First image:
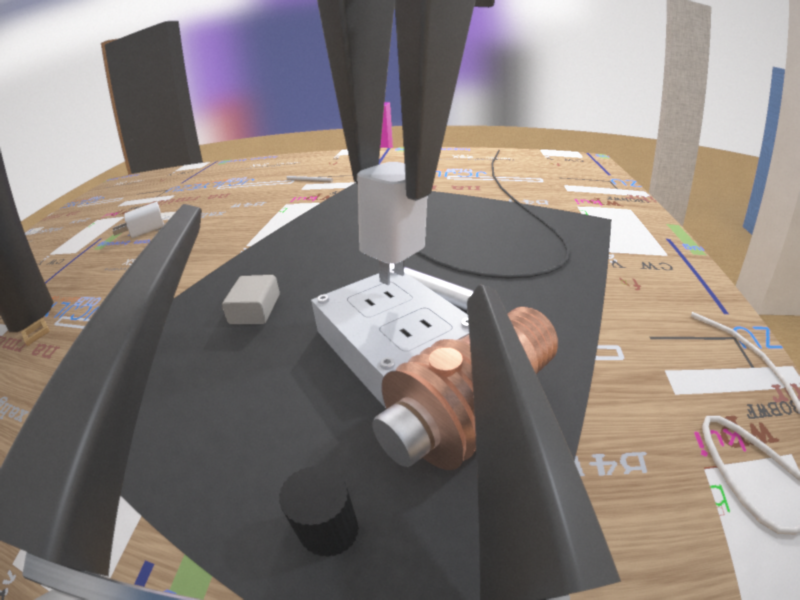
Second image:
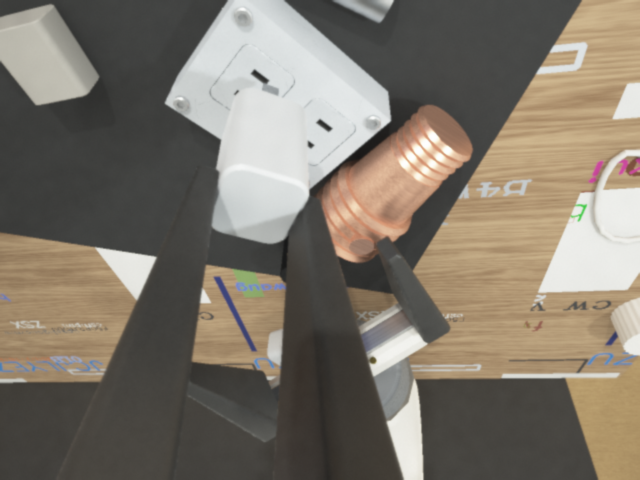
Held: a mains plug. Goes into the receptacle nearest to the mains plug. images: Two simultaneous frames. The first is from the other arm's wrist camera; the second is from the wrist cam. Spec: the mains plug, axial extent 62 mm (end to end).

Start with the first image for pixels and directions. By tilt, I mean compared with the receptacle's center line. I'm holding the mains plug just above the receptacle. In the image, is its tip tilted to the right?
No
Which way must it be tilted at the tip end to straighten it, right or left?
right
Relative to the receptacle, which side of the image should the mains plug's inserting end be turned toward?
Right
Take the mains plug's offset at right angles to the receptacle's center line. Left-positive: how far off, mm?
-8.0 mm
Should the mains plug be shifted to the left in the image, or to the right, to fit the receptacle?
It should be shifted to the left.
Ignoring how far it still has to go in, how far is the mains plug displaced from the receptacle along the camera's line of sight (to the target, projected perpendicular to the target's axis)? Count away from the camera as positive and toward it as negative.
-0.7 mm
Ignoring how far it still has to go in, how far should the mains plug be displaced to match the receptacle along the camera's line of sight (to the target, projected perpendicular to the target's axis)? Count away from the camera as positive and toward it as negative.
+0.7 mm
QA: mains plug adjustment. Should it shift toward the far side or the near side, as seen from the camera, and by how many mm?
Far side, 0.7 mm
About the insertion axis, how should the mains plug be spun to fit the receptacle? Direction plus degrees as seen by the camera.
CW 18°
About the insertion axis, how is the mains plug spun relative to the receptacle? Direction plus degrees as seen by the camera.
CCW 18°
